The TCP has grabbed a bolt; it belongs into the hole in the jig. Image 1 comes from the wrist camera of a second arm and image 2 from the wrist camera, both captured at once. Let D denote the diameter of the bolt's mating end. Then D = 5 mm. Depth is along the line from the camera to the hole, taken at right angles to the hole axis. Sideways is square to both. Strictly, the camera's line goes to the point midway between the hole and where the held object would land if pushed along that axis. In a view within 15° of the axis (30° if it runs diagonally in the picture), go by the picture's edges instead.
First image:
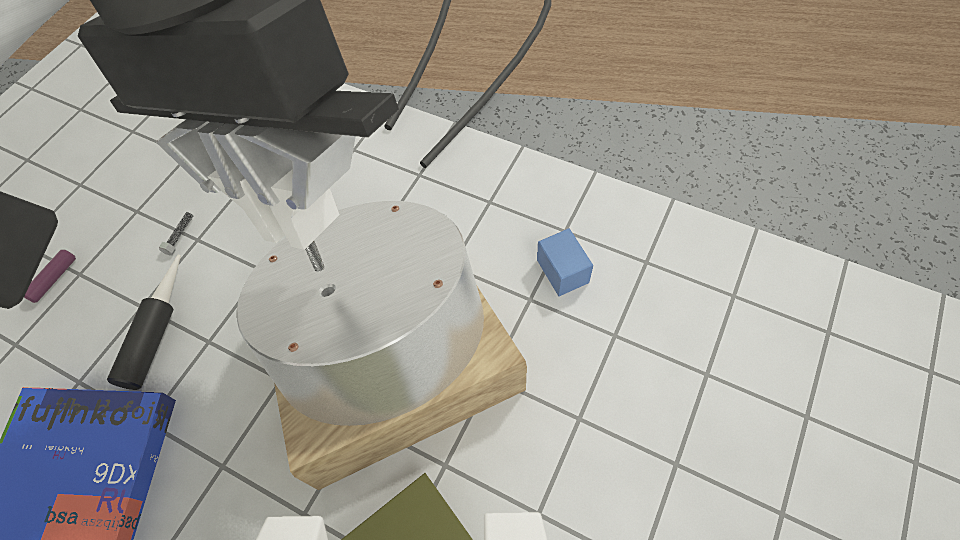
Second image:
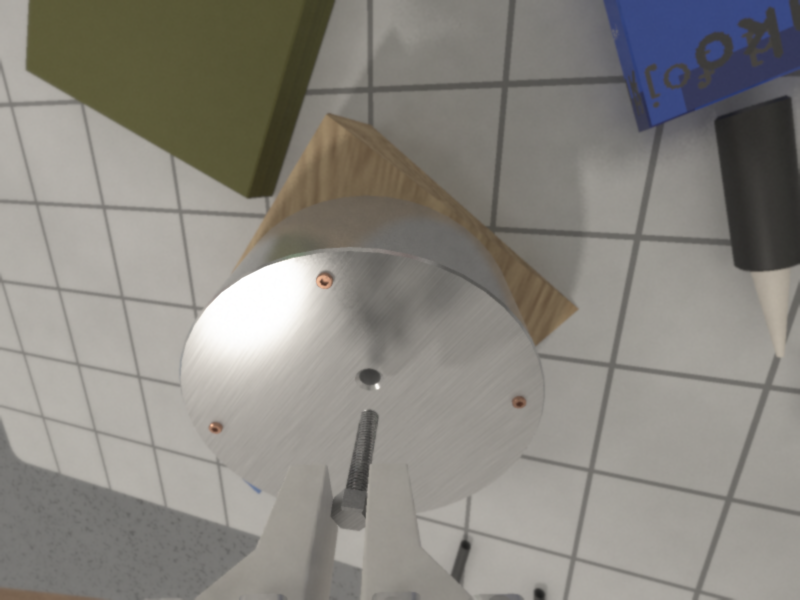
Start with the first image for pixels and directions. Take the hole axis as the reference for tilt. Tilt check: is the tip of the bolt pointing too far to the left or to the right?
left
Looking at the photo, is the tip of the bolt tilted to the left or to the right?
To the left.
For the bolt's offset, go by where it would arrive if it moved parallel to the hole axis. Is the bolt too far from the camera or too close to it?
Too far from the camera, by 2.0 mm.
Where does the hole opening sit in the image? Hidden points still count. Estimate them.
(326, 290)
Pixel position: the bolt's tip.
(319, 268)
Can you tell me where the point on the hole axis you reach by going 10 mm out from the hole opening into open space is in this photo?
(318, 274)
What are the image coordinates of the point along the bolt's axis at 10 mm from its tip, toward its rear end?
(312, 251)
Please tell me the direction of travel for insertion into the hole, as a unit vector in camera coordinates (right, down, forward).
[0.20, 0.73, 0.66]
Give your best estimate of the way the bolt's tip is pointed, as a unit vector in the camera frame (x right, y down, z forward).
[0.13, 0.73, 0.67]
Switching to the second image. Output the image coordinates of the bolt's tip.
(369, 415)
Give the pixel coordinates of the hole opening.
(369, 379)
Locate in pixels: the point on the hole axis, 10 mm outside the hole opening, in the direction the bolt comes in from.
(366, 405)
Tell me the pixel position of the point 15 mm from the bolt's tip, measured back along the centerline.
(360, 465)
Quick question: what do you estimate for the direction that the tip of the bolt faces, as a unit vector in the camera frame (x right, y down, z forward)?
[0.08, -0.53, 0.84]
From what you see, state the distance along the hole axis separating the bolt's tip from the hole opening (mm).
11.0
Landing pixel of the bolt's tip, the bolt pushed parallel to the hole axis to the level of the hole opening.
(373, 385)
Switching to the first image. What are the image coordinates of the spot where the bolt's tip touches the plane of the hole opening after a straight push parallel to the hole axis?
(329, 286)
